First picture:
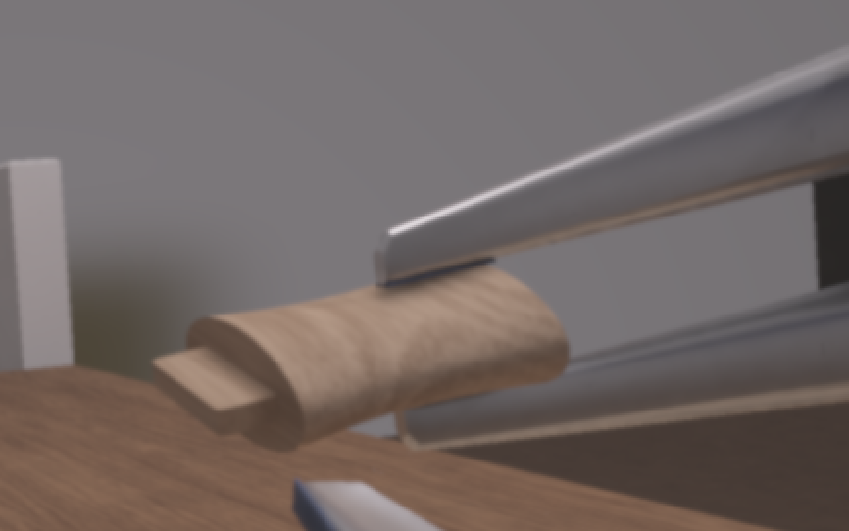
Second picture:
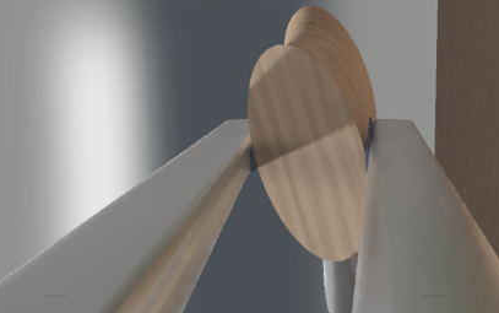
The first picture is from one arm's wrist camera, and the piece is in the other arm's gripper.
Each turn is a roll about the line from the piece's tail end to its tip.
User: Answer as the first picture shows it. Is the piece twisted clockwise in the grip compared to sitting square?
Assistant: Yes
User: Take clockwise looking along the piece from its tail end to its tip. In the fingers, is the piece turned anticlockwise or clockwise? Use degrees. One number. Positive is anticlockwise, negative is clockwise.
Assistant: +14.3
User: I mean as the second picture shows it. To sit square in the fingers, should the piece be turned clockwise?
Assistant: Yes
